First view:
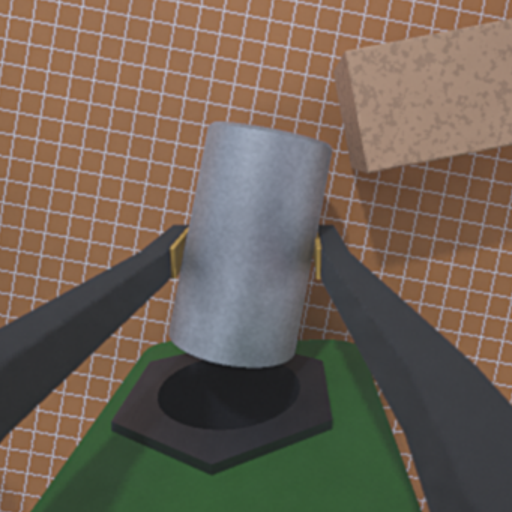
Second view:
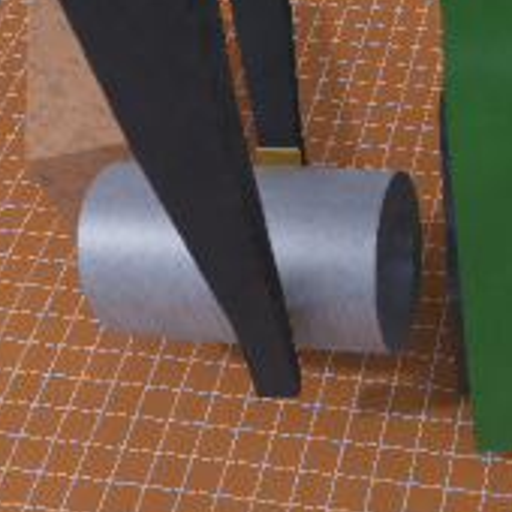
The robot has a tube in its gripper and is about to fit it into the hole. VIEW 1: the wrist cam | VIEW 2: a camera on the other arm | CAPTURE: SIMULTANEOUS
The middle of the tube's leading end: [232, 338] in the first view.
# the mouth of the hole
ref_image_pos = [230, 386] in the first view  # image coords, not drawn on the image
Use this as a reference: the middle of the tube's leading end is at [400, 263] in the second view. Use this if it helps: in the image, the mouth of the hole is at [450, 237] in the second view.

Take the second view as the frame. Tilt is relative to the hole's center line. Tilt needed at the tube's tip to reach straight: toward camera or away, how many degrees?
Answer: Away, 10°
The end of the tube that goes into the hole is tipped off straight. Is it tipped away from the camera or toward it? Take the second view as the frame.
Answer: toward
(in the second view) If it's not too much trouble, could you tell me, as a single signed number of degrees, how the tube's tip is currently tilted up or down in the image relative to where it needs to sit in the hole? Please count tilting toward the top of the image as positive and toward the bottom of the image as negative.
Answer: -6°
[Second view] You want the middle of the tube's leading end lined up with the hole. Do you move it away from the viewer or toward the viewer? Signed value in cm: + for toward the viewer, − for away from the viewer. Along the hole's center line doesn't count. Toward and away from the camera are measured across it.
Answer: 0.6
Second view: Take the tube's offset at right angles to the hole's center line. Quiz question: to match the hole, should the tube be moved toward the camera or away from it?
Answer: Toward it
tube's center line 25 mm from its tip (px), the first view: [247, 259]
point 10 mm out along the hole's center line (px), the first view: [229, 353]
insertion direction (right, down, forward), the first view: [0.00, 1.00, 0.05]
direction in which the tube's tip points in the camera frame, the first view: [-0.19, 0.98, -0.02]
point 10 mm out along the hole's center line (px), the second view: [402, 239]
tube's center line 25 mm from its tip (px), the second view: [290, 257]
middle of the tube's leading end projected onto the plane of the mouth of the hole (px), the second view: [452, 260]
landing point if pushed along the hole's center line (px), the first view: [233, 374]
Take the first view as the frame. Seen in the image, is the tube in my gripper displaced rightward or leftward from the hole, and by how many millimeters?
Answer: Rightward, 1 mm
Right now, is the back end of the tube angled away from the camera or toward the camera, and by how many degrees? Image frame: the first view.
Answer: Away from the camera, 3 degrees
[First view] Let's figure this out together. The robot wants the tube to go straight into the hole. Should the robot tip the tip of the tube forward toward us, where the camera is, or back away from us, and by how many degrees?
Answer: Back away from us, 3 degrees.
